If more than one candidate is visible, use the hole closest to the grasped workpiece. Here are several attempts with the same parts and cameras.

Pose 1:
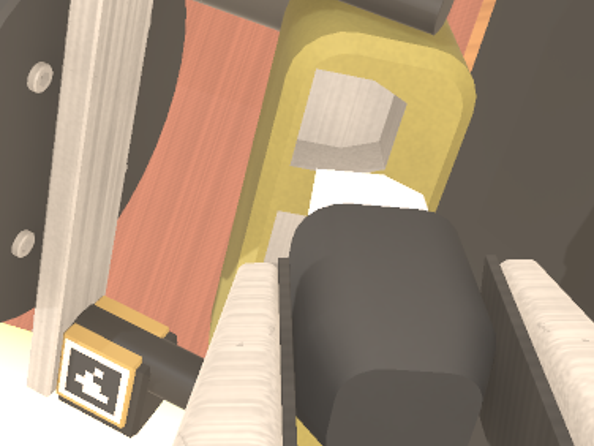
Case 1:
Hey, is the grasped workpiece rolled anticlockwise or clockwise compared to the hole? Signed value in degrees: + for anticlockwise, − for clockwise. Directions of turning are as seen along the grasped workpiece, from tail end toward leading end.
5
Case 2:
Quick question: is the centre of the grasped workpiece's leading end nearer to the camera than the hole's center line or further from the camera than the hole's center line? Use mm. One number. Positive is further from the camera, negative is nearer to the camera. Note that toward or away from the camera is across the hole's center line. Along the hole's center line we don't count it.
1.9
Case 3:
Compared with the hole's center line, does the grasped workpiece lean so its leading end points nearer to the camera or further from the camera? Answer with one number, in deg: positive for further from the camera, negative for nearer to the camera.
-1
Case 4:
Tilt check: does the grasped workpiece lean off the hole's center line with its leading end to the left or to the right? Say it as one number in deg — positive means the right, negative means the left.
-3
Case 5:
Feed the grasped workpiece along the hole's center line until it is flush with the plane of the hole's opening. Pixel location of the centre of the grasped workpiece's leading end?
[347, 139]

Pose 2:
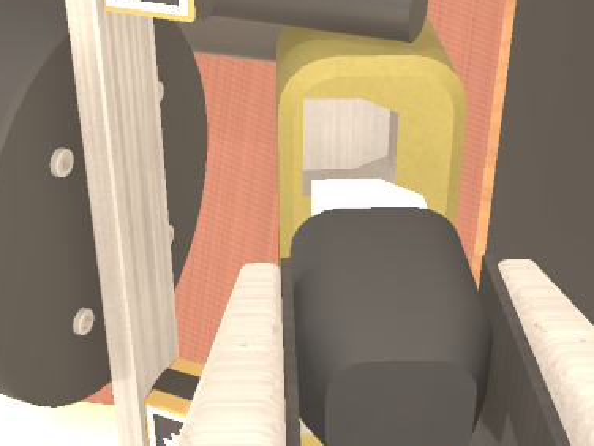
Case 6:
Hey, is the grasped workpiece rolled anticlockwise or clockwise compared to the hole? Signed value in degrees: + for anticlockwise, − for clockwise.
0
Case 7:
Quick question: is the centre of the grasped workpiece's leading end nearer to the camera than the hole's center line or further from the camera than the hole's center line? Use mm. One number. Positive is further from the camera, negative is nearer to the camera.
0.0
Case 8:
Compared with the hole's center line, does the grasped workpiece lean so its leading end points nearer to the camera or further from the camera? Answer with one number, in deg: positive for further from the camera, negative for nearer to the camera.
0
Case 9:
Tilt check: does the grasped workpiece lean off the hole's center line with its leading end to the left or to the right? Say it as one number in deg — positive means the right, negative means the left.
0
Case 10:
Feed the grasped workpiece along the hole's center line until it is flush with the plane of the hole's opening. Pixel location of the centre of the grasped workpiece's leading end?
[349, 148]

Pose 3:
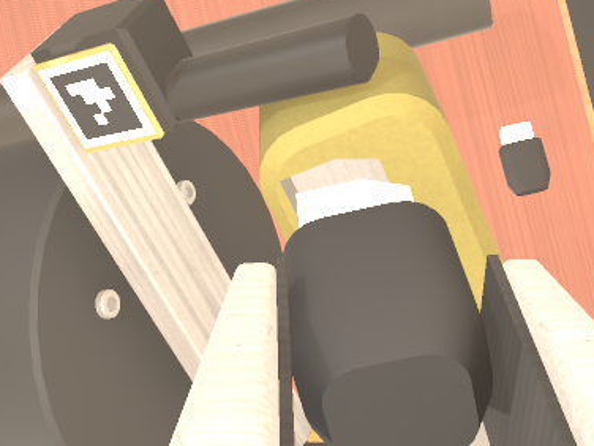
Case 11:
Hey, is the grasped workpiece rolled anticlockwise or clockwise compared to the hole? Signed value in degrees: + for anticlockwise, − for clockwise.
-10
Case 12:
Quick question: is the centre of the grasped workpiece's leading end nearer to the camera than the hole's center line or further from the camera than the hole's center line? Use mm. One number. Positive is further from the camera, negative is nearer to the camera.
-4.6
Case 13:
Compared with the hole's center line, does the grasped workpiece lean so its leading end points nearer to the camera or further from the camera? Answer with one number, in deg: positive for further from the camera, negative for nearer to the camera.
0
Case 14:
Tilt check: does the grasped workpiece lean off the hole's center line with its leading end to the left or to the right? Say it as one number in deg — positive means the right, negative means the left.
0
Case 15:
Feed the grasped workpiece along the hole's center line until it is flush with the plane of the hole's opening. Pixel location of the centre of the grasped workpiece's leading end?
[352, 179]

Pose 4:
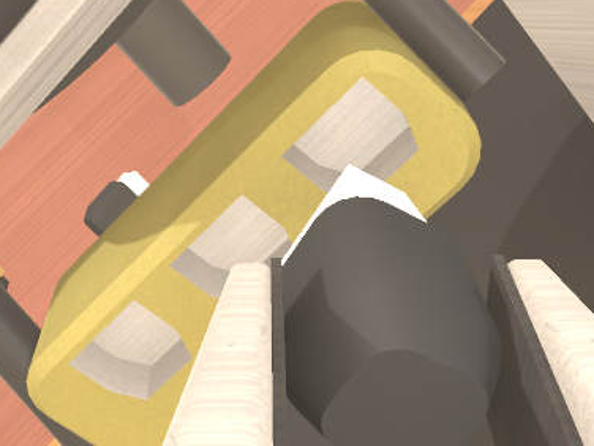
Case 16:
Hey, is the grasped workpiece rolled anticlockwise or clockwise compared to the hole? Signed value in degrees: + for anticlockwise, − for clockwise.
13
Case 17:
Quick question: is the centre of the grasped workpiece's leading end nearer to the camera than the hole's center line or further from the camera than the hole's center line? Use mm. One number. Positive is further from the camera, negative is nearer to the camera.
3.3
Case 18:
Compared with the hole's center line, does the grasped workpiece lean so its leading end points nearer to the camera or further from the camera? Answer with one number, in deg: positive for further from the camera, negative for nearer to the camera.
-1
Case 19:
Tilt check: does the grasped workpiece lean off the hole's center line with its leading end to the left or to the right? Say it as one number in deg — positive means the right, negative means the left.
0
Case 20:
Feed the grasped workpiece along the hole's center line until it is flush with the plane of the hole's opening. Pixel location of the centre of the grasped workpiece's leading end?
[344, 171]

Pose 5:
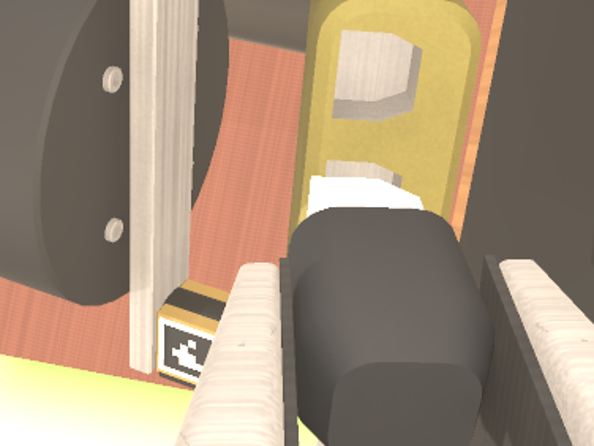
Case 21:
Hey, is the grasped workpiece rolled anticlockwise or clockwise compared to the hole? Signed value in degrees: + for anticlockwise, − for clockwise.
0
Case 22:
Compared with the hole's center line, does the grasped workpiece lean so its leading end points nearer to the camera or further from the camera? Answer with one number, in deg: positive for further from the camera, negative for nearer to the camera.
-1
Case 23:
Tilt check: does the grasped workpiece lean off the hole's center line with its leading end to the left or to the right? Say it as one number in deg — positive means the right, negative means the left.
-2
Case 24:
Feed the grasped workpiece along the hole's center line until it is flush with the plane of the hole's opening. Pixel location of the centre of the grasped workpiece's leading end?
[333, 87]

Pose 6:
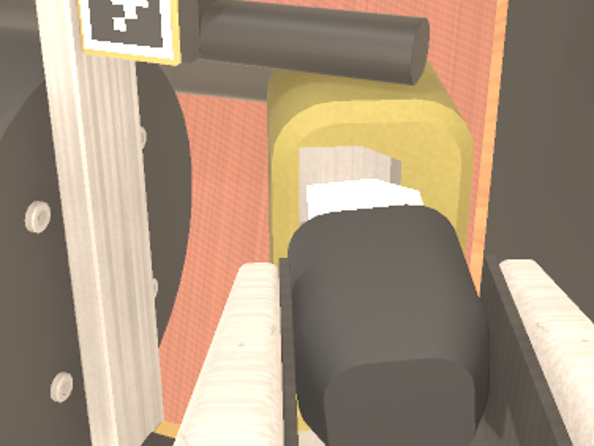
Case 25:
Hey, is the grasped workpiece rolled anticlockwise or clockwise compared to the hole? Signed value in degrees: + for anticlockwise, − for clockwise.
6
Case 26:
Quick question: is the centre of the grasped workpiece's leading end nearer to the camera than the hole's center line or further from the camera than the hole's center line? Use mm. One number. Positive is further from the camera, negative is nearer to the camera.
-1.3
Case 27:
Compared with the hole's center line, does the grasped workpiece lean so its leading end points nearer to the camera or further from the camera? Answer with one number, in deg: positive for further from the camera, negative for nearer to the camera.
-2
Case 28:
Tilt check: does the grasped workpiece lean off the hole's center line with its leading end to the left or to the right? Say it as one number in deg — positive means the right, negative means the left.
2
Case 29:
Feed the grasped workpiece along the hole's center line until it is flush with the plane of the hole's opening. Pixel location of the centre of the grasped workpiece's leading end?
[354, 190]

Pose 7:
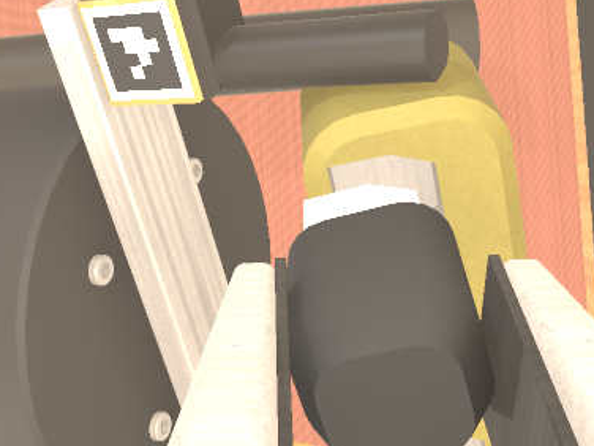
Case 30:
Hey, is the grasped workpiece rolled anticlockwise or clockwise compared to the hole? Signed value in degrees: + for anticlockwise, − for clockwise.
4
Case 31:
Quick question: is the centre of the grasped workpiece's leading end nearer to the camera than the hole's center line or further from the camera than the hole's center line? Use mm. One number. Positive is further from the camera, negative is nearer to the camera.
-0.8
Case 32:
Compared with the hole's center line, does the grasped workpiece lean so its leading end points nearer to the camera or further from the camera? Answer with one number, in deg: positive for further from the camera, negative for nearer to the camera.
2
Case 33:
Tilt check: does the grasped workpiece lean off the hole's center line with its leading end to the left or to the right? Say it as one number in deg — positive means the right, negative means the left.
1
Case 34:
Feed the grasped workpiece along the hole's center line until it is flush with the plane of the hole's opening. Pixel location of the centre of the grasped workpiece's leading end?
[367, 208]

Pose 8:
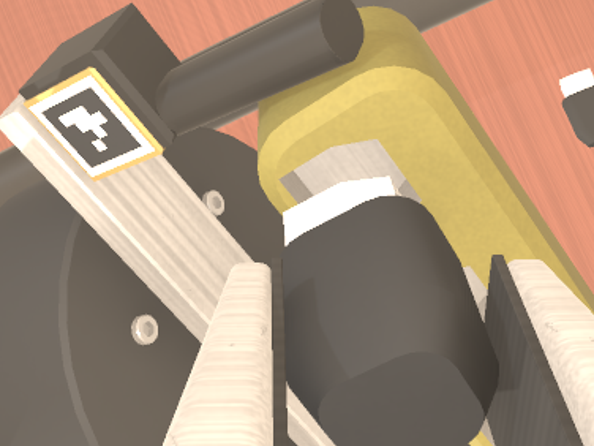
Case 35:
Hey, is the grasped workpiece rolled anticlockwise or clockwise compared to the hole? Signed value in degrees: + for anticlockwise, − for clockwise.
-4
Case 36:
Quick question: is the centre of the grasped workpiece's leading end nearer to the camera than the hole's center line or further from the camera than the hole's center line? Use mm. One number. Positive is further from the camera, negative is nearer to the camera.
0.0
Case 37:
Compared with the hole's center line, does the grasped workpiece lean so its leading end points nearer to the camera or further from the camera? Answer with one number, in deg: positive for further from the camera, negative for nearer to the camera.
-1
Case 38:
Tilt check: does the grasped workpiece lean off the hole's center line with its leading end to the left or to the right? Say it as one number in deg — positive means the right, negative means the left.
-1
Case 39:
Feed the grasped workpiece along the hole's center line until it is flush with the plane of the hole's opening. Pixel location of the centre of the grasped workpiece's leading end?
[355, 196]
